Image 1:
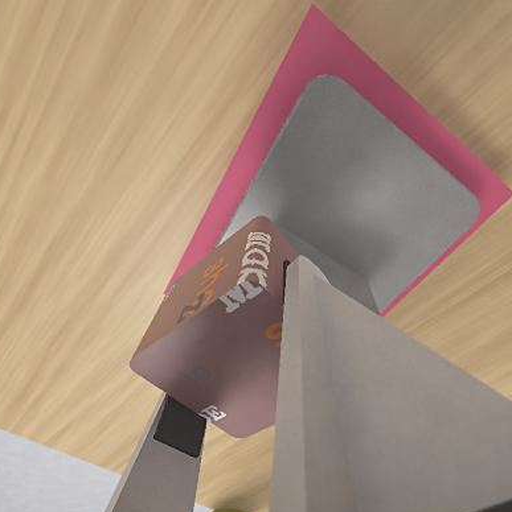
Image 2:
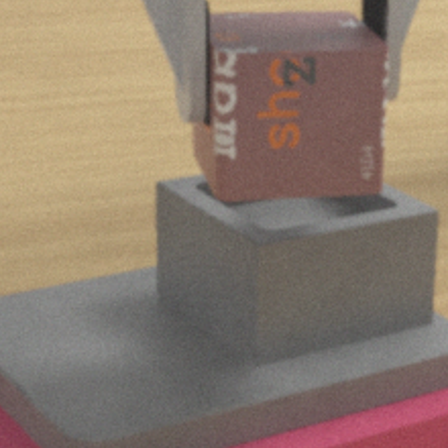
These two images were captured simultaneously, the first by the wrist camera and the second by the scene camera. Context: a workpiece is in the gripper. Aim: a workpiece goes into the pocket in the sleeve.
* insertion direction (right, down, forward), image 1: [0.00, -0.61, 0.80]
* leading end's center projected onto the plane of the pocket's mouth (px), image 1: [259, 268]
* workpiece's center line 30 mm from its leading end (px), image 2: [287, 50]
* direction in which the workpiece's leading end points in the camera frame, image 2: [-0.04, 0.92, 0.38]
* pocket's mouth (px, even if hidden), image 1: [291, 336]

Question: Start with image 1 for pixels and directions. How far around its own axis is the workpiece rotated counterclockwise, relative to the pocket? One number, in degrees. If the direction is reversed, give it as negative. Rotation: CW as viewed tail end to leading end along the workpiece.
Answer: -19.3

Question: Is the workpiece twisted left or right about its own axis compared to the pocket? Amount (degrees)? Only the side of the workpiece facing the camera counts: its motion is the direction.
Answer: right, 19.3 degrees
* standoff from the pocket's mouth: 18 mm

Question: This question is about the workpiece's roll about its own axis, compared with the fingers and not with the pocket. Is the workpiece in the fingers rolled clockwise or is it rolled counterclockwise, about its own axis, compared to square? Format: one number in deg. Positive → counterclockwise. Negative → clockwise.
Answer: -7.9
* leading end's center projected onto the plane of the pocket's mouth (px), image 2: [283, 241]
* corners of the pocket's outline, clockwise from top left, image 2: [189, 184], [319, 163], [403, 206], [268, 231]
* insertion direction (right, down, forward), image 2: [-0.04, 0.92, 0.38]

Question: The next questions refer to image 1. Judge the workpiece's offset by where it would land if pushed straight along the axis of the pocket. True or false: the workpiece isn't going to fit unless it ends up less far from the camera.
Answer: False

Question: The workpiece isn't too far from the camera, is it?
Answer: No, it isn't.
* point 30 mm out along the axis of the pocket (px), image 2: [297, 86]
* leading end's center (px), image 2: [285, 171]
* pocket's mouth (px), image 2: [295, 195]
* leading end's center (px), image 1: [255, 295]
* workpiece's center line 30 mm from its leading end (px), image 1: [246, 361]
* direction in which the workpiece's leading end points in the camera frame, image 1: [0.00, -0.61, 0.80]
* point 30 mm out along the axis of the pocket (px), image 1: [292, 390]
